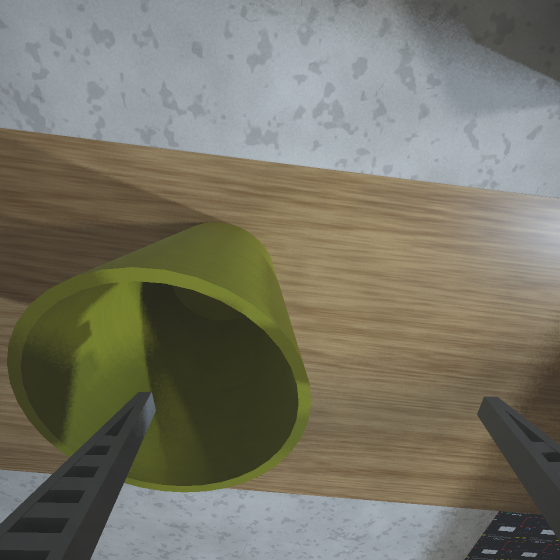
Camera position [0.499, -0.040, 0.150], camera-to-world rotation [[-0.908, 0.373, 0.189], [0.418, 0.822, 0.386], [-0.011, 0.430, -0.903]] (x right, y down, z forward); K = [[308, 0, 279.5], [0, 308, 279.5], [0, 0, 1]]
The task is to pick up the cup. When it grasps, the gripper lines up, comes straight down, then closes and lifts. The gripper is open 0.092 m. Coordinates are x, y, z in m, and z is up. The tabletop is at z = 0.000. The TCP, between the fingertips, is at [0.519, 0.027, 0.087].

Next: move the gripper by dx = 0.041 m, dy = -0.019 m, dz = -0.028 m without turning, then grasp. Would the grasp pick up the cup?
Yes.
